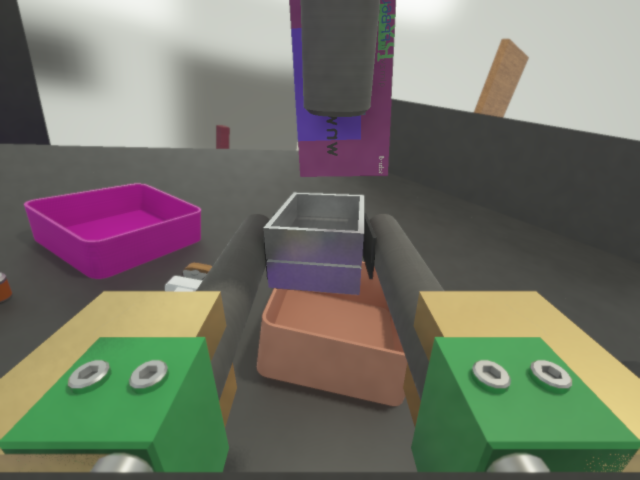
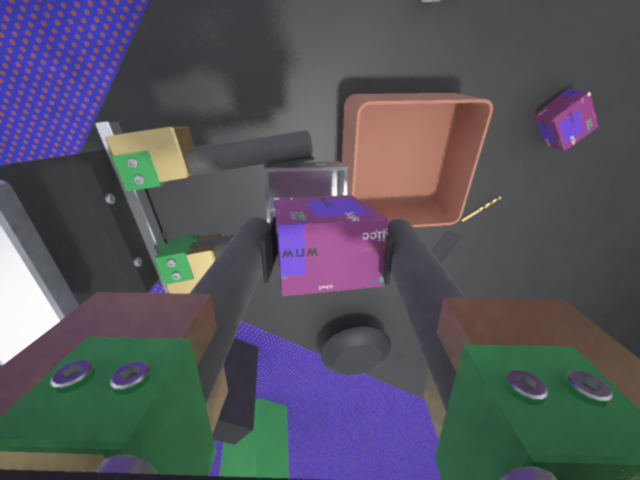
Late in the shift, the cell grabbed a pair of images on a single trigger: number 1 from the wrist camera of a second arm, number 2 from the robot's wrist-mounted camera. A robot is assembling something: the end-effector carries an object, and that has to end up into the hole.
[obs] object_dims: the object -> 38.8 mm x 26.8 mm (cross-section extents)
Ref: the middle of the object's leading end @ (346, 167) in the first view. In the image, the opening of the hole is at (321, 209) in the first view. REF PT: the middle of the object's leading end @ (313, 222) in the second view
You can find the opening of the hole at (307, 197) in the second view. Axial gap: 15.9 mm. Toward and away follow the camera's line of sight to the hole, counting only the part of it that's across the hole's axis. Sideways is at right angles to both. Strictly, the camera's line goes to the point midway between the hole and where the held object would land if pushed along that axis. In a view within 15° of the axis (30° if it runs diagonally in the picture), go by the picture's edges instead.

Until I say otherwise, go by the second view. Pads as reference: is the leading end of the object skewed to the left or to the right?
left
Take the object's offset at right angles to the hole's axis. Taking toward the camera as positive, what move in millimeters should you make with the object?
9 mm
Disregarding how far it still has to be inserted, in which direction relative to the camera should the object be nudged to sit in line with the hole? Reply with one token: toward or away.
toward
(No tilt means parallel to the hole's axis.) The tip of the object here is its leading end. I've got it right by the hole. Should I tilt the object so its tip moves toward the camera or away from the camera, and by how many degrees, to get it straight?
Tip toward the camera, 1.6°
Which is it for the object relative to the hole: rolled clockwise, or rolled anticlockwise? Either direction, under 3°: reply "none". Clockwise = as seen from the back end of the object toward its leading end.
none
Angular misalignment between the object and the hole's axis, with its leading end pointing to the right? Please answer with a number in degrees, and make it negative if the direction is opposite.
-2.7
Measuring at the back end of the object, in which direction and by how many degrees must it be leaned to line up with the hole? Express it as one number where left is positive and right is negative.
+2.7°
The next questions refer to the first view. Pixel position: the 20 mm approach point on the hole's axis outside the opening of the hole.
(322, 155)
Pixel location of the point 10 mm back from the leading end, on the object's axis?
(346, 138)
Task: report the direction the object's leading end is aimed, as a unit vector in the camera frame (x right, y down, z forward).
[0.04, 0.93, 0.38]
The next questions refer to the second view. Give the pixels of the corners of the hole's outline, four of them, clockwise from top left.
(267, 171), (344, 170), (342, 221), (270, 224)
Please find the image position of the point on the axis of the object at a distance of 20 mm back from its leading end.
(321, 234)
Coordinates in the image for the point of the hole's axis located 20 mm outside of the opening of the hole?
(311, 207)
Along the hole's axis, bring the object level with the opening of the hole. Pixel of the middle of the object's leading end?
(310, 213)
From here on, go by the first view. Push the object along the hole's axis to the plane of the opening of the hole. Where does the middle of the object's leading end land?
(344, 208)
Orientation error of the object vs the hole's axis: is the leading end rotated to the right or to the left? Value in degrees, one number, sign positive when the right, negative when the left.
2.3
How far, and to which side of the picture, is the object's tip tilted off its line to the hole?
2.3° to the right
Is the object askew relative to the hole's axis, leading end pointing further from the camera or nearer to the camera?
nearer
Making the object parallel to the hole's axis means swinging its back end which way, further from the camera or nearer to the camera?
nearer
